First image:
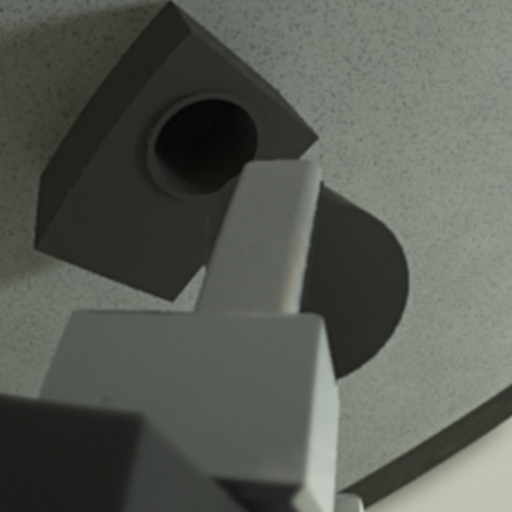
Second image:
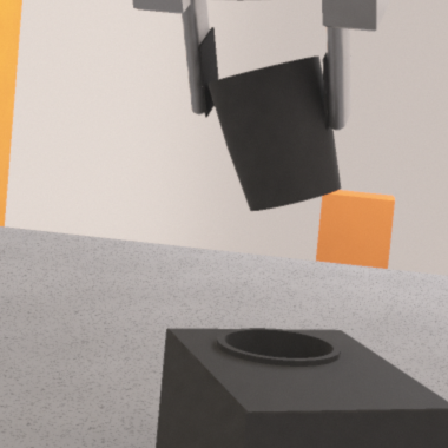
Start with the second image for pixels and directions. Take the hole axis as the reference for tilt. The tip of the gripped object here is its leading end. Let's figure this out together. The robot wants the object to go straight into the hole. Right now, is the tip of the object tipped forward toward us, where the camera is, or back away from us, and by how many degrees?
Forward toward us, 2 degrees.
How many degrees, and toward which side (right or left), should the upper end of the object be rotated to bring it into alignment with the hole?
20° to the right
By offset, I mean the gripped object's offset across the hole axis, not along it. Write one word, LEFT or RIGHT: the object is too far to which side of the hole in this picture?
RIGHT
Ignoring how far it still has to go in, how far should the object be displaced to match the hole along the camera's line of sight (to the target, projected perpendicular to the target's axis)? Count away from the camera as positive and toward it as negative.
-4.5 mm
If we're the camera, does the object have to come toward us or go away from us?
toward us
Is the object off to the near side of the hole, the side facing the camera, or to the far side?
far
